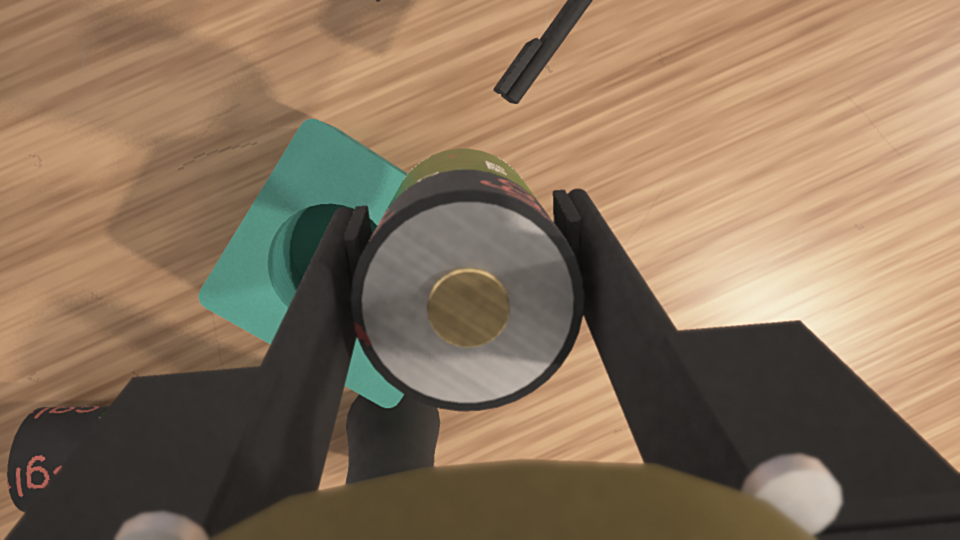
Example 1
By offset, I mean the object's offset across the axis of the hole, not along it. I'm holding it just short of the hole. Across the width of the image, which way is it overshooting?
To the right.

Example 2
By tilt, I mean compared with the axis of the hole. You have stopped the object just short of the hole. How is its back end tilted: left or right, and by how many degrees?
Left, 4°

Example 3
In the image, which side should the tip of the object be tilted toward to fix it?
Left

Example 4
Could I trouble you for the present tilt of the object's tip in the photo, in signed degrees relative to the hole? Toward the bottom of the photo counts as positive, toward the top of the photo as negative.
-6°

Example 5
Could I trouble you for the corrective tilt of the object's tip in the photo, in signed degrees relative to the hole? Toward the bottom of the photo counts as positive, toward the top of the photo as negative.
+6°

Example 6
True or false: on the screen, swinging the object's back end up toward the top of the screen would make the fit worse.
False

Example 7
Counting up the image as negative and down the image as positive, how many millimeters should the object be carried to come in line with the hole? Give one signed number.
+15.9 mm

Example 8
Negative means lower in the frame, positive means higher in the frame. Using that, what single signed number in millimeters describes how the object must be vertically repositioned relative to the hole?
-15.9 mm
